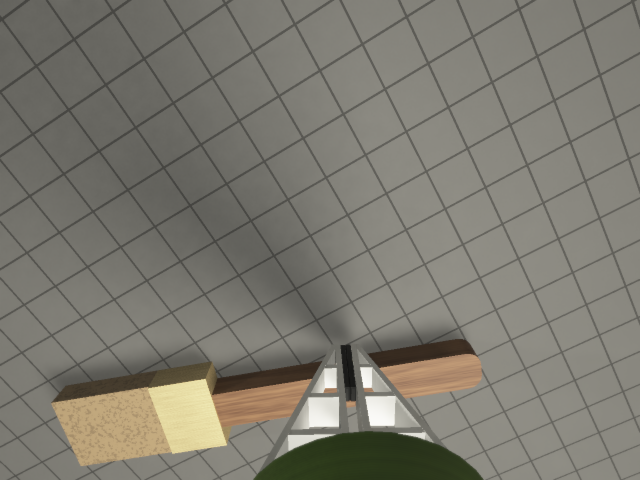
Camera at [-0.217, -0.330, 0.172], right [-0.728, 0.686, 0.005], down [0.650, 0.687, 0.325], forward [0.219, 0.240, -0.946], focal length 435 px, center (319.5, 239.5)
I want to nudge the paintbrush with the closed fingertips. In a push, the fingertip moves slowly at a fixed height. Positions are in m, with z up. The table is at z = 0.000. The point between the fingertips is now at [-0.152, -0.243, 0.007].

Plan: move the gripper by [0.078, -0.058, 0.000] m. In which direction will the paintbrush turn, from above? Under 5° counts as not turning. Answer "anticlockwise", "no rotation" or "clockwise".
no rotation

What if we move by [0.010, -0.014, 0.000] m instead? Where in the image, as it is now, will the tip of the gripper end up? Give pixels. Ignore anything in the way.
[306, 344]
